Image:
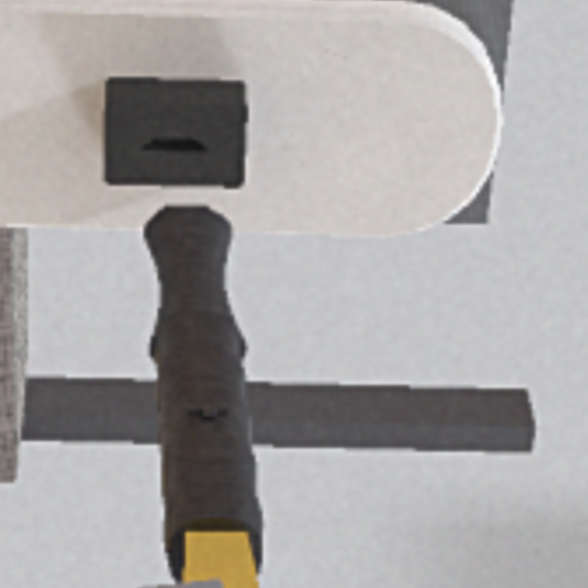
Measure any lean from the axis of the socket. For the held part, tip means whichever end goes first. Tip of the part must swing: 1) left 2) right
2
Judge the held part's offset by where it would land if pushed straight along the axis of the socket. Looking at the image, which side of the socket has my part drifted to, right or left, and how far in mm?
Right, 1 mm
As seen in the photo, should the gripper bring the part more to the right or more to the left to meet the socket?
It should bring it more to the left.
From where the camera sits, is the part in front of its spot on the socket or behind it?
behind
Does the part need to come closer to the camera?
Yes.
